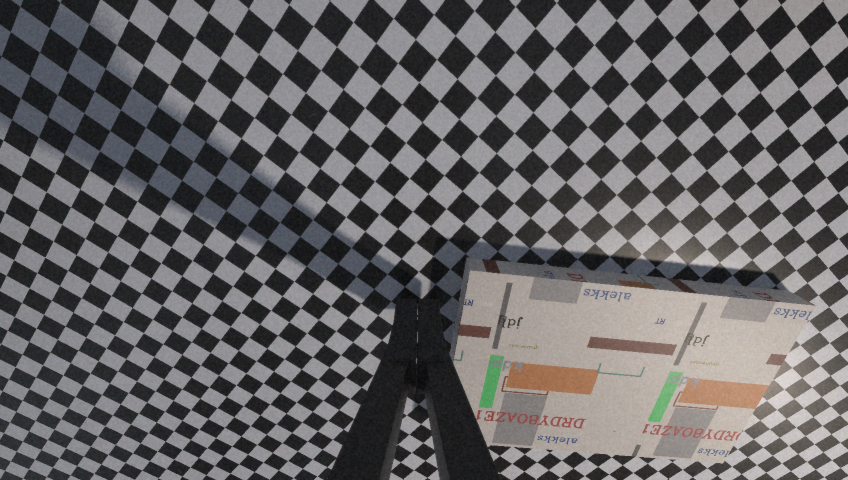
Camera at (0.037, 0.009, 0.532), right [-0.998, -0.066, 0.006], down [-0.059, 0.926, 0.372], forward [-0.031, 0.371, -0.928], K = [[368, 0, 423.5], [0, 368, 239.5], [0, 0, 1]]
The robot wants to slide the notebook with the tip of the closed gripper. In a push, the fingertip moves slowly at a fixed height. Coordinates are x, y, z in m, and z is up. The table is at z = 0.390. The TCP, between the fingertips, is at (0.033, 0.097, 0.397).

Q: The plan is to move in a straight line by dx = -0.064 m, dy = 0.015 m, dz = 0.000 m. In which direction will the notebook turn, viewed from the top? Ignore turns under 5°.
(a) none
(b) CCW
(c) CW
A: a

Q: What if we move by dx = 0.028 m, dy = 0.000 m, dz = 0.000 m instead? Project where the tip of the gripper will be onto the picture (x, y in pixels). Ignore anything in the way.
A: (352, 310)
